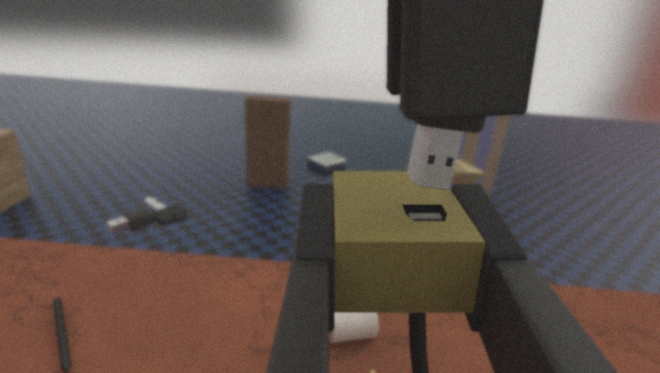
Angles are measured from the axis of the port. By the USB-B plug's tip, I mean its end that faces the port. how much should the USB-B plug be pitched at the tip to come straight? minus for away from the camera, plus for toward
-5.0°
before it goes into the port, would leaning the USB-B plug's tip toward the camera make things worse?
yes
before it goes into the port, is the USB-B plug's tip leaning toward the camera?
yes
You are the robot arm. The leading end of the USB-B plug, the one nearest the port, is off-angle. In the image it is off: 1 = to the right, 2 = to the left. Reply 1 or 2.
2
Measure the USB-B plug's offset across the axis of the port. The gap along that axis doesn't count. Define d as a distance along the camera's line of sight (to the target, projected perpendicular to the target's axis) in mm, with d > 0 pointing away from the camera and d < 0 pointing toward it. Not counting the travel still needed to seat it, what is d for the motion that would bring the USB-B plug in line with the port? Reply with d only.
-1
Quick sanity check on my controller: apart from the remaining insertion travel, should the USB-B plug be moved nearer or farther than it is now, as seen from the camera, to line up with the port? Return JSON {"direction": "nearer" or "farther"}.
{"direction": "nearer"}
